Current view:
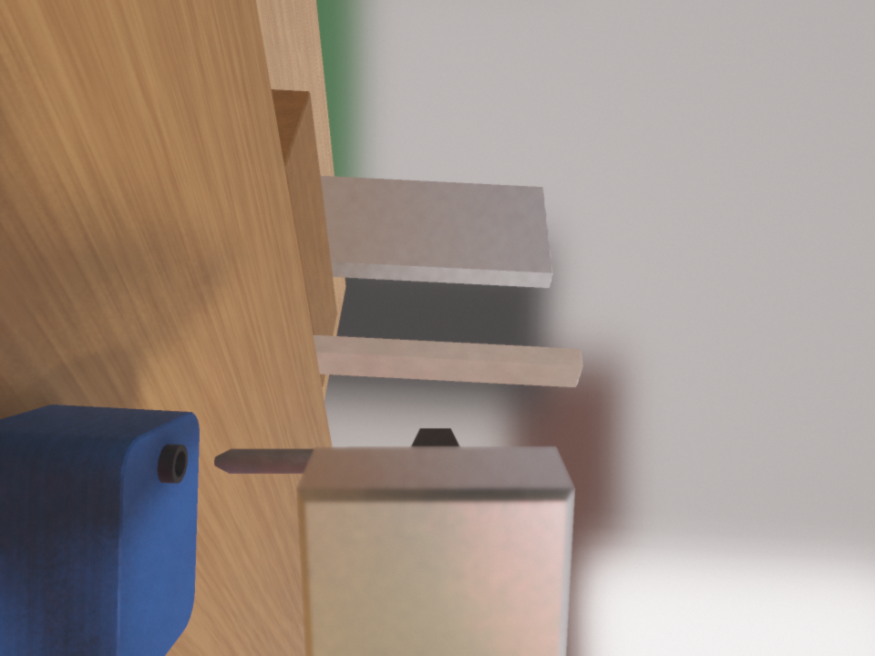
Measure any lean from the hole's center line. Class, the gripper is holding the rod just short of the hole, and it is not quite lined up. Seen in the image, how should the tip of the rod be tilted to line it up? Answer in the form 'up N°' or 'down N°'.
up 3°

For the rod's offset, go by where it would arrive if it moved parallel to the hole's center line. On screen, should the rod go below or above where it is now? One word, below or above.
below

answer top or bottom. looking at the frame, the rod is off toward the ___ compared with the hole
top

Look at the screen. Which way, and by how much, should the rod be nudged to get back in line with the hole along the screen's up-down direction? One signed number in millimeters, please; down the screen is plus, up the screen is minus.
+1.1 mm

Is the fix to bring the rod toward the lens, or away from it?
Toward the lens, 2.4 mm.

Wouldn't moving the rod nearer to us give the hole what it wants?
Yes
